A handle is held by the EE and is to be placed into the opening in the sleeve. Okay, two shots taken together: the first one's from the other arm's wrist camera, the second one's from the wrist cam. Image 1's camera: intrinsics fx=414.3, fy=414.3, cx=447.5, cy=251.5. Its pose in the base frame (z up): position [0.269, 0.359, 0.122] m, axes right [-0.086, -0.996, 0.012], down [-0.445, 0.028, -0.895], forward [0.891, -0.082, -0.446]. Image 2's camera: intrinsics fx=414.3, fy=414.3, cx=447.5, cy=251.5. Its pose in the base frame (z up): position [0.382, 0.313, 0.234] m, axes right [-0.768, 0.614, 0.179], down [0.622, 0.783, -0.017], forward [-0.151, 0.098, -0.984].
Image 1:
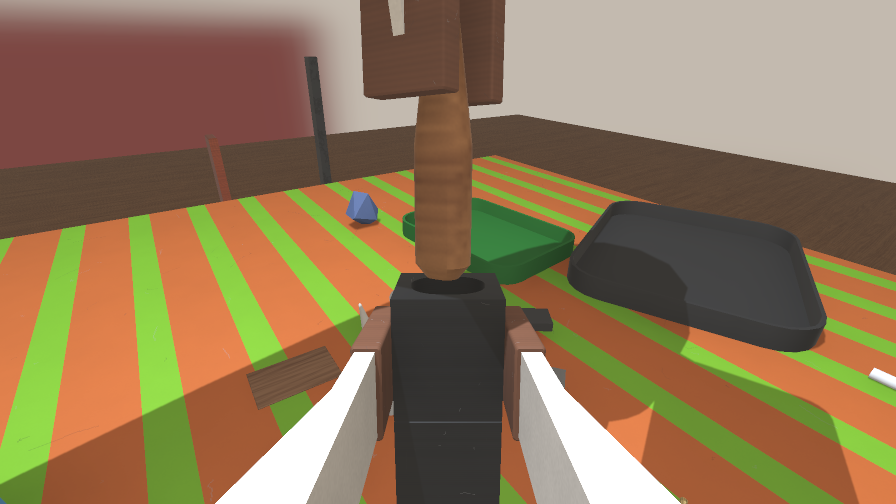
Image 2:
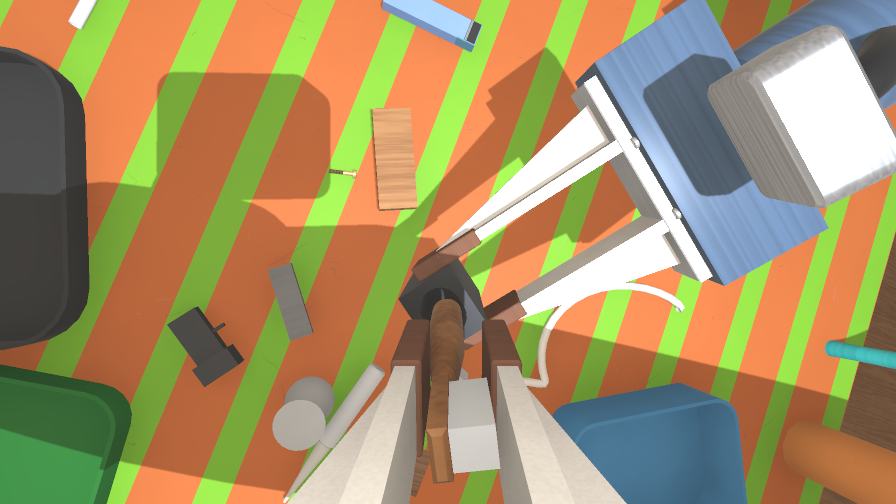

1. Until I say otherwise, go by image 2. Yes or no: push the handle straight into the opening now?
No. Roll the handle 26.1° anticlockwise, as seen from its rear end. Then slide it straight in.
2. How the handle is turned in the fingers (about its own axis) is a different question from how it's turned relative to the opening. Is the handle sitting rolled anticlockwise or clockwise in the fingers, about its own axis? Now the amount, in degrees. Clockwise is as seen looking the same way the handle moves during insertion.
Anticlockwise, 6.4°
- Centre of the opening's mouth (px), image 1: (448, 284)
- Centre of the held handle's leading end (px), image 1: (442, 276)
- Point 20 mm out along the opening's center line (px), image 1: (448, 217)
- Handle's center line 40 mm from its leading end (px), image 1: (443, 132)
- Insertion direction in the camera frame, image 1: [0.00, 0.98, 0.22]
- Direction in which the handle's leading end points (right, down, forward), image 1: [0.00, 0.97, 0.22]
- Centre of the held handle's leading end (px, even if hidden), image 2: (447, 315)
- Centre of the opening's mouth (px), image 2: (443, 312)
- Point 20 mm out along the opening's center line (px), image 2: (441, 326)
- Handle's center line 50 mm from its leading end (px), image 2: (445, 360)
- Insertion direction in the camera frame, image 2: [0.02, -0.13, 0.99]
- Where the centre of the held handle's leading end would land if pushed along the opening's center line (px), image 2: (447, 313)
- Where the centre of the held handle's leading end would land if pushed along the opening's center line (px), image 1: (442, 286)
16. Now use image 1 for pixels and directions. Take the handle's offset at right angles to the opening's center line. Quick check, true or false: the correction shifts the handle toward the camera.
False
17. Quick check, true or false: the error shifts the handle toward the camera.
True
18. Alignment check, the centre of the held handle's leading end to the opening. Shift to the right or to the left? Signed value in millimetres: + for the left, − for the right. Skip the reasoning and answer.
-2
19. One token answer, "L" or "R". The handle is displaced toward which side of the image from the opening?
L
